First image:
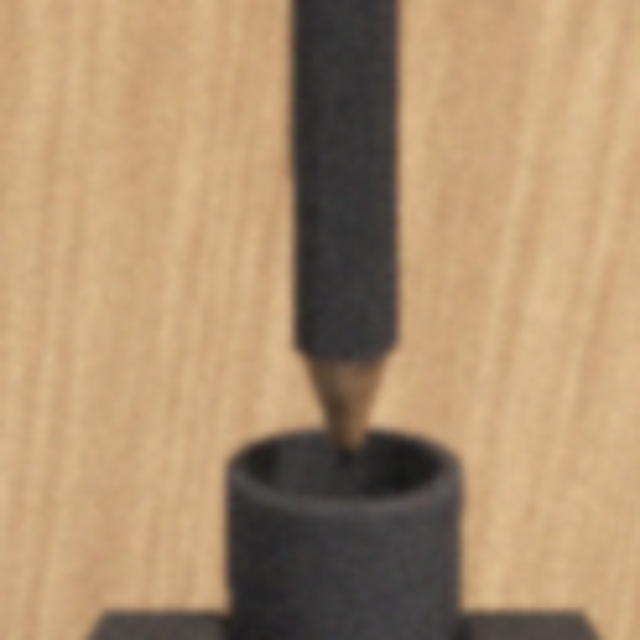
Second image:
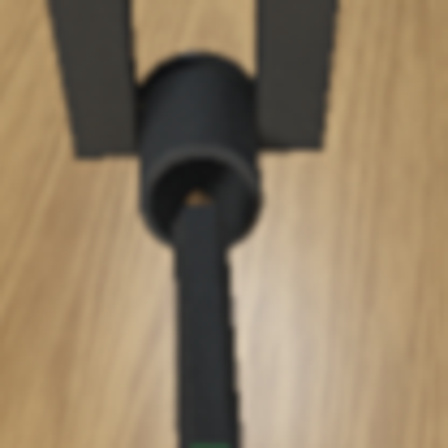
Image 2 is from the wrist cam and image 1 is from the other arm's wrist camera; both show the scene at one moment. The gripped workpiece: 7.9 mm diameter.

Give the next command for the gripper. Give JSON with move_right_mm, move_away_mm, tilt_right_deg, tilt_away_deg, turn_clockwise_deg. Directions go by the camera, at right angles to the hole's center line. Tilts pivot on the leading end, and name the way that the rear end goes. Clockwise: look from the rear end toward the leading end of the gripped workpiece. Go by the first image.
{"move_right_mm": -0.2, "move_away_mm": 2.0, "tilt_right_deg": 0, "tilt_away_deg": 0, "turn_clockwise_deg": 0}

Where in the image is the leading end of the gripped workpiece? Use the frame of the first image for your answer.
(346, 471)

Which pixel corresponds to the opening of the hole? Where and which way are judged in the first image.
(343, 463)

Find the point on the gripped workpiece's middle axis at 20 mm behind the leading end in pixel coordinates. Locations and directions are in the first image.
(345, 213)

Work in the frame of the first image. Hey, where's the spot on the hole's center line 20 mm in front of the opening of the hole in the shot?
(343, 209)

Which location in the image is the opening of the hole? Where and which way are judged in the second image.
(201, 203)

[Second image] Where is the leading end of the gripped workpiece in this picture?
(199, 191)

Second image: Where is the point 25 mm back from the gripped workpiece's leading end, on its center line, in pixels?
(203, 287)

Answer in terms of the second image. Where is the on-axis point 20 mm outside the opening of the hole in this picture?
(203, 279)

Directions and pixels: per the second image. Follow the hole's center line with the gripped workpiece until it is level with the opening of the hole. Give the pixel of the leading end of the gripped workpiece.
(199, 191)

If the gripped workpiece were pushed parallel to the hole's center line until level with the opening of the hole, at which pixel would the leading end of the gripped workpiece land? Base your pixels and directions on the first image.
(346, 473)

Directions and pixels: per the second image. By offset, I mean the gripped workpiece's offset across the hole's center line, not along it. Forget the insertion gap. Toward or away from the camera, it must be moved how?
Away from the camera

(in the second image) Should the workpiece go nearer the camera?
No
